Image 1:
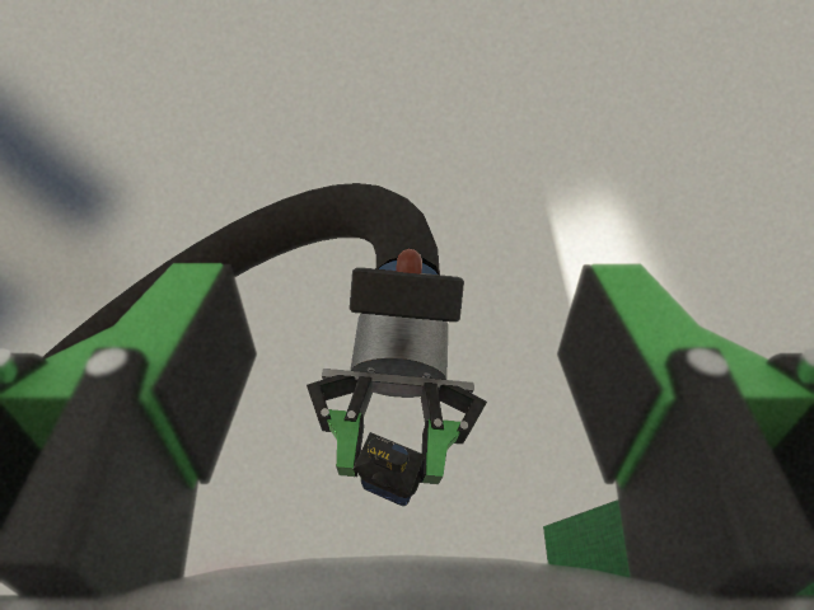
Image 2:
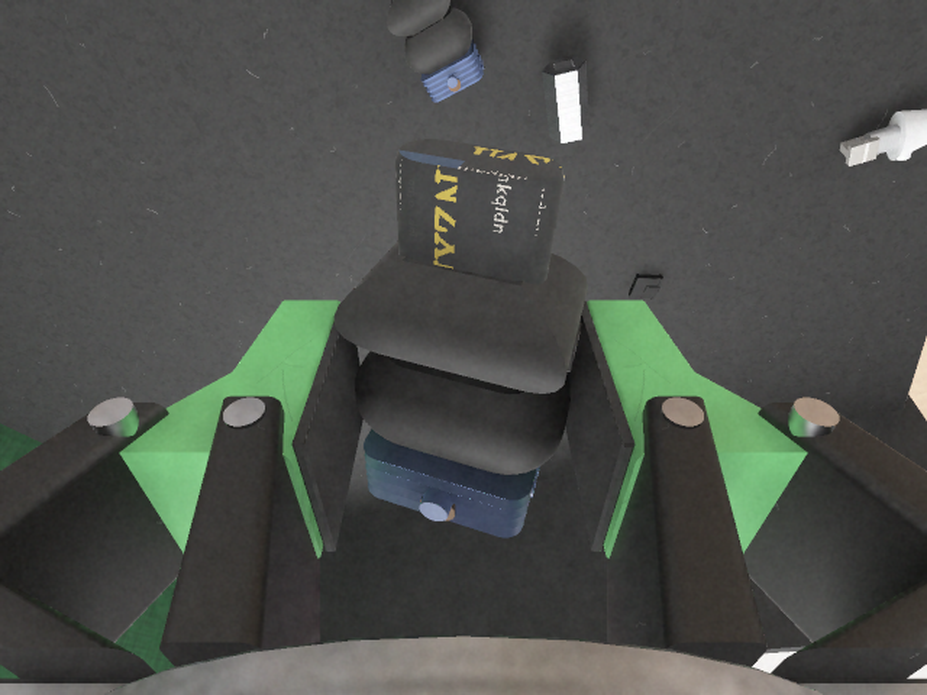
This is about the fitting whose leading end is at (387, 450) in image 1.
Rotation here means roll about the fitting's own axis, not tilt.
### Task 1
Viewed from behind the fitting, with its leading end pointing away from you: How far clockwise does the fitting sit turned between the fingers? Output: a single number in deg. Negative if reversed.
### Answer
-18

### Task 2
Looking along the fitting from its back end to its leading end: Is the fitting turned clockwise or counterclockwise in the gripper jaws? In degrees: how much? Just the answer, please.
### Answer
counterclockwise, 18 degrees
